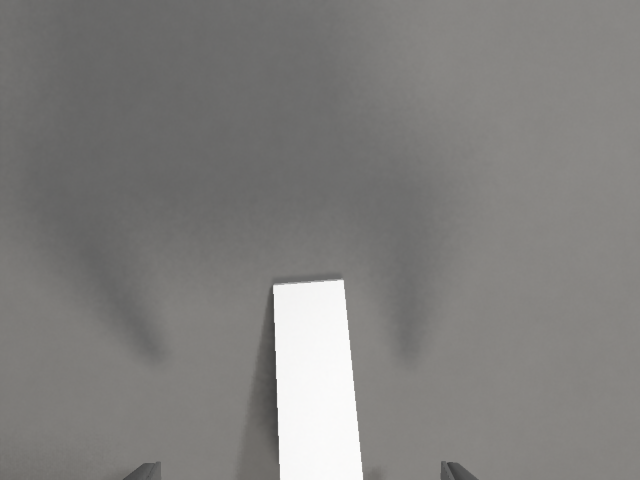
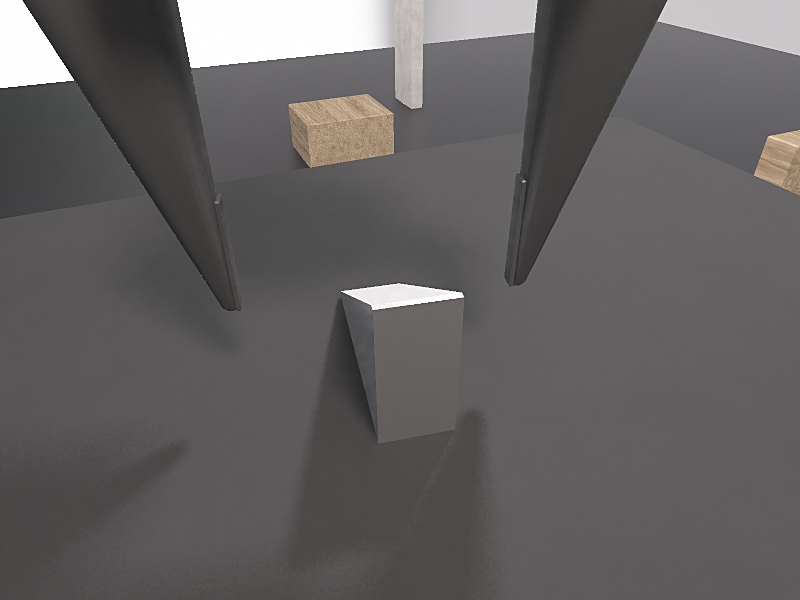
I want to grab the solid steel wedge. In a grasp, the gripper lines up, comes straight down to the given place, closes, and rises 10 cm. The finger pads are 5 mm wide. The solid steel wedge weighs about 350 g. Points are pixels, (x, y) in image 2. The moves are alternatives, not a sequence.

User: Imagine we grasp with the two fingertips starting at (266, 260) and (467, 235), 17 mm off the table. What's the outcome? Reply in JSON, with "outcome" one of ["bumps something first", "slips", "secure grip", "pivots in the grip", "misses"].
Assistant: {"outcome": "misses"}

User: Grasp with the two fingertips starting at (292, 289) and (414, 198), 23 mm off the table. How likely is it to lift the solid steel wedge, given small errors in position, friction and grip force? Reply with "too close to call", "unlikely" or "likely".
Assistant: unlikely

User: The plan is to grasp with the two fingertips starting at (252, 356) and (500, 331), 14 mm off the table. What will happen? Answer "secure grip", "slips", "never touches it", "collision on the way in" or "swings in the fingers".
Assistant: secure grip

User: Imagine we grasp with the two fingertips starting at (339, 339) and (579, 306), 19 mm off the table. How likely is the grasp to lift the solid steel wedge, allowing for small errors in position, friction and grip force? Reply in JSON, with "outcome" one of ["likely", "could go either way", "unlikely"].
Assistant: {"outcome": "likely"}

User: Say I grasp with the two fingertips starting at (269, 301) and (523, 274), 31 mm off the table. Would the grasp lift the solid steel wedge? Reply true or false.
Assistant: false

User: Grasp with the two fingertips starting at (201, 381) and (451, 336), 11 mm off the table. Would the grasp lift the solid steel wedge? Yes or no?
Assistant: Yes
